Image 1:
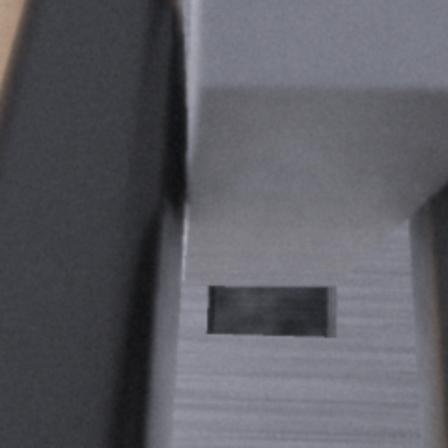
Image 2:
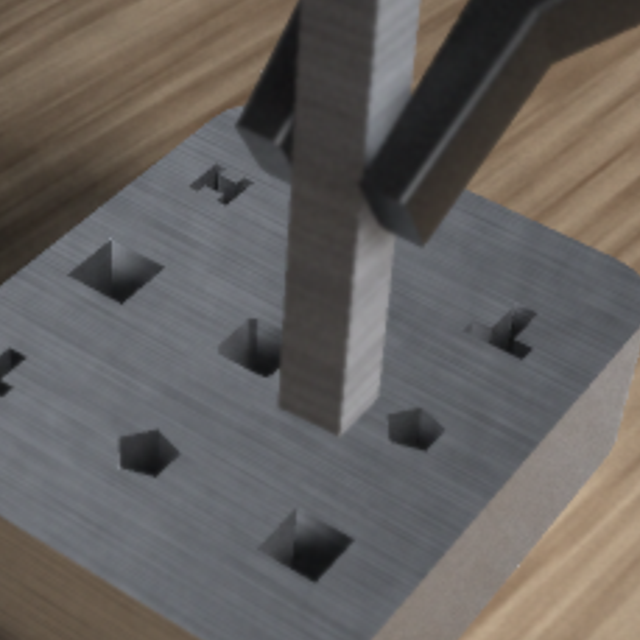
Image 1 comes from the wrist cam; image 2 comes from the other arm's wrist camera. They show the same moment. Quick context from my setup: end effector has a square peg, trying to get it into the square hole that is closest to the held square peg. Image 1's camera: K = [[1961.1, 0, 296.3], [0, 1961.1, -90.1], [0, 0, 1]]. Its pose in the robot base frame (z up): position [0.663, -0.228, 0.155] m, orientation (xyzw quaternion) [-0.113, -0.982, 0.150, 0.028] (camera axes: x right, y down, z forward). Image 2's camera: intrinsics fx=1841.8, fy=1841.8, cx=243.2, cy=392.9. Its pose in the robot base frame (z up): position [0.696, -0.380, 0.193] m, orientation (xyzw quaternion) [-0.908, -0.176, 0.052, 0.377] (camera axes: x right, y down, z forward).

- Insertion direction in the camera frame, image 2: [-0.04, 0.70, 0.71]
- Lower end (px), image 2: [328, 402]
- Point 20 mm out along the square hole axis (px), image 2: [317, 427]
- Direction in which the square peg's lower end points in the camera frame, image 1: [-0.06, 0.26, 0.96]
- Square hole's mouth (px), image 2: [306, 544]
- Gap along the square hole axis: 24.7 mm
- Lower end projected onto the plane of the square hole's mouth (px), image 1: [257, 269]
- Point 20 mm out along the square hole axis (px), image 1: [277, 224]
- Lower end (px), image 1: [258, 210]
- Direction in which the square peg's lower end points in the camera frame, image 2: [-0.03, 0.75, 0.67]
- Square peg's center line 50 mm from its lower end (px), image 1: [333, 19]
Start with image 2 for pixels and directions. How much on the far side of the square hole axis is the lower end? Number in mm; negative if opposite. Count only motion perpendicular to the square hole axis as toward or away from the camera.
-0.5
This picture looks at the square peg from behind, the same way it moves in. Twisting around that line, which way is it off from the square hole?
Counterclockwise.
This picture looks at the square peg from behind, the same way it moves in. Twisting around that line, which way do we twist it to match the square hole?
Clockwise.
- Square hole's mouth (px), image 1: [273, 270]
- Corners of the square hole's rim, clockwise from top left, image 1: [211, 203], [339, 207], [336, 337], [206, 333]
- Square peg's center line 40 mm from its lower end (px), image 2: [354, 87]
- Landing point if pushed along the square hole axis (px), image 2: [313, 548]
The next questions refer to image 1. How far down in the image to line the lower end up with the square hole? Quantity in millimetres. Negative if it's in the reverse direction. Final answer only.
0.0
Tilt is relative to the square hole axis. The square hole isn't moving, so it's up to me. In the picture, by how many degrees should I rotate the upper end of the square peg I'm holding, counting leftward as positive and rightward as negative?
2°
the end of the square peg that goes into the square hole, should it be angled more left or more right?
right
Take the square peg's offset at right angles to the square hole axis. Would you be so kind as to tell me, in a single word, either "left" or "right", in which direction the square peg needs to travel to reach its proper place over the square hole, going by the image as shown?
right
